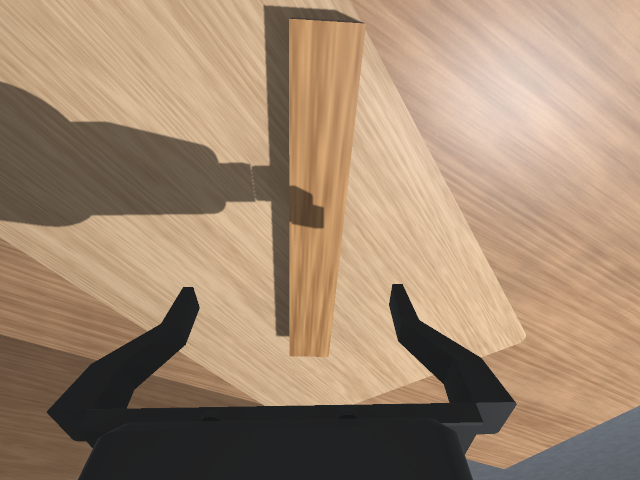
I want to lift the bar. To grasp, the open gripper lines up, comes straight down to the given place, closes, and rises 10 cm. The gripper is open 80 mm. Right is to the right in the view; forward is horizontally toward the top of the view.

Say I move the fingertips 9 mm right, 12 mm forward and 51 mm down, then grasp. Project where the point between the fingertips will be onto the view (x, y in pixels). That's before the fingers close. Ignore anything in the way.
(315, 209)

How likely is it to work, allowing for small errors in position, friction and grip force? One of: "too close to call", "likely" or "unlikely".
too close to call

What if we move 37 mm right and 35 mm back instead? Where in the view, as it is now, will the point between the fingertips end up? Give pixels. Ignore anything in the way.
(375, 348)
